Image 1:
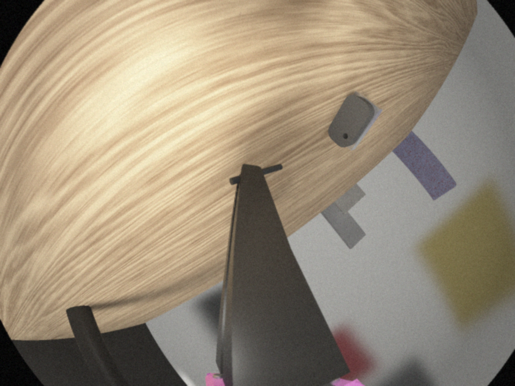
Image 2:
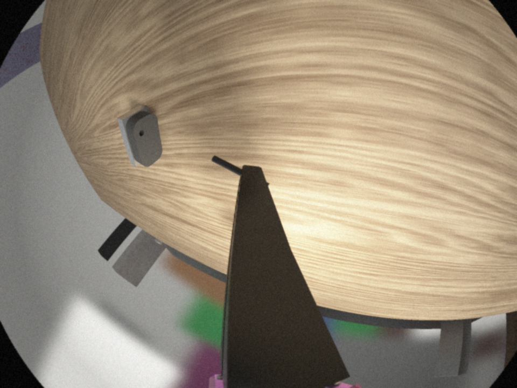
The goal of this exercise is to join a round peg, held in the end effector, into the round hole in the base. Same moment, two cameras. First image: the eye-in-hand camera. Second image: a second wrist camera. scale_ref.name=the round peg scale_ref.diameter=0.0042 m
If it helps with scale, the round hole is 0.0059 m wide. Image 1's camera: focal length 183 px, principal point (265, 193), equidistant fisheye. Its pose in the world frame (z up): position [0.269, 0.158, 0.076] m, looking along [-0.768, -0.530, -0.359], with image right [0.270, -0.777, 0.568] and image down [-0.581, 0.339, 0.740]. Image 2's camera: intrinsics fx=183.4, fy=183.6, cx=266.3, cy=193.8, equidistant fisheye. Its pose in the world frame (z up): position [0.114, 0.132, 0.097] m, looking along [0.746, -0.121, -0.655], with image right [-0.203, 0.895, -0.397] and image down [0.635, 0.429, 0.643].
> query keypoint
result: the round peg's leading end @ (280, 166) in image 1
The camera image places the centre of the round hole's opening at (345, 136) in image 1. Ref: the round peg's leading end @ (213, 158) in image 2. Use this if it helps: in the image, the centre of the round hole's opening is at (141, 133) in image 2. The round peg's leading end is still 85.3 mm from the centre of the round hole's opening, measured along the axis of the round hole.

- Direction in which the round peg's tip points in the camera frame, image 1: [0.76, -0.30, 0.58]
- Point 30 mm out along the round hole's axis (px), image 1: (329, 139)
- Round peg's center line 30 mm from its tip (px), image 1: (243, 177)
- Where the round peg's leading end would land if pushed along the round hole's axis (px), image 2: (136, 124)

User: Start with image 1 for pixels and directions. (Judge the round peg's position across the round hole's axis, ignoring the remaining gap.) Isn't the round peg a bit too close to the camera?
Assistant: No
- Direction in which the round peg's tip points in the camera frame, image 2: [-0.88, -0.46, 0.07]
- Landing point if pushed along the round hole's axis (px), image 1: (342, 146)
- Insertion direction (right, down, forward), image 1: [0.78, -0.34, 0.53]
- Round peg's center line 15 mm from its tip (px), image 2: (233, 168)
